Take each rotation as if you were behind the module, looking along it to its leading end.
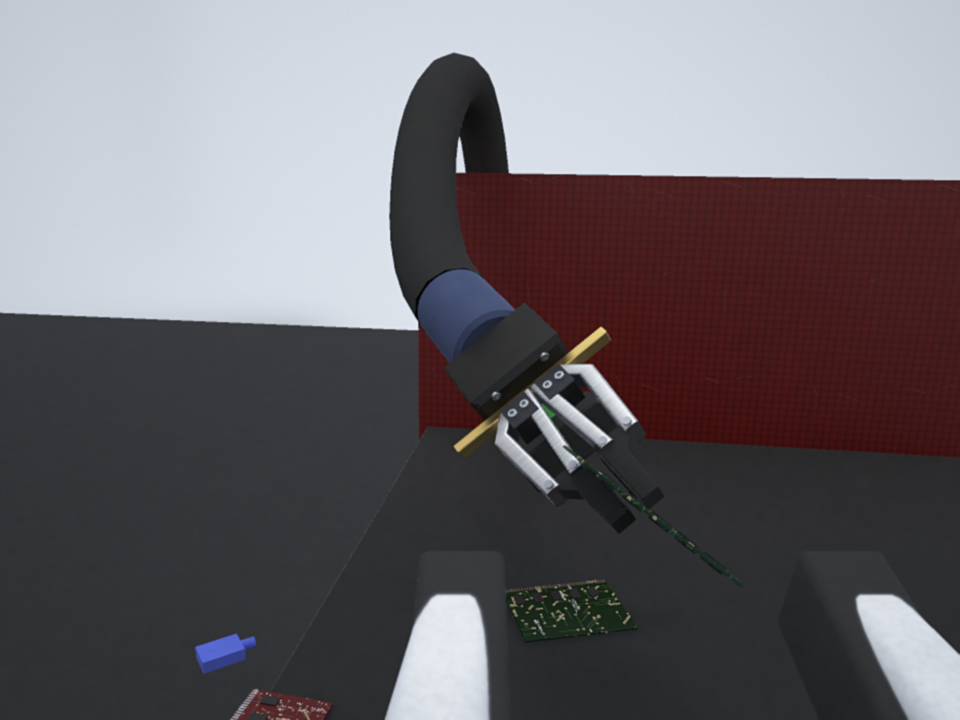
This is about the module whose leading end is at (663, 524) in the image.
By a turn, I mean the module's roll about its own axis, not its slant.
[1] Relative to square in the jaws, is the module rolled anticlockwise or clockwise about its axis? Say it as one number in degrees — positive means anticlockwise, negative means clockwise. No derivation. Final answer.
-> -13

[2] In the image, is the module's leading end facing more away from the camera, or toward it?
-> toward
